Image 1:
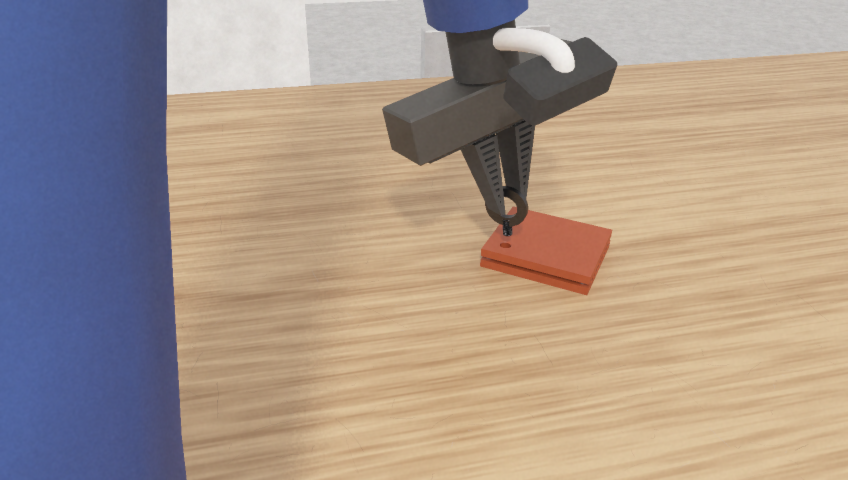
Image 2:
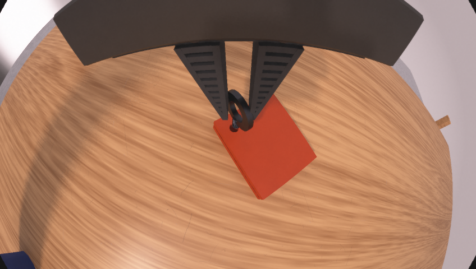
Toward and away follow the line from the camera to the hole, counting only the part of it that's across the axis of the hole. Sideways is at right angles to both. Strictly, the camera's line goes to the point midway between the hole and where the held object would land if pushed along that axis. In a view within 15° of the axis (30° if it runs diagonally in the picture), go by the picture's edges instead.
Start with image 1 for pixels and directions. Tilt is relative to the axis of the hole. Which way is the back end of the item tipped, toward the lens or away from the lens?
Toward the lens
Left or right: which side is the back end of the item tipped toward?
Left
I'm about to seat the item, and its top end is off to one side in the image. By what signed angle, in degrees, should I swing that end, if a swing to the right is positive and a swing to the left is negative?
6°
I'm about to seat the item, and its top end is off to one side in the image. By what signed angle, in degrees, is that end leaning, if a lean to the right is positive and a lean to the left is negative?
-6°
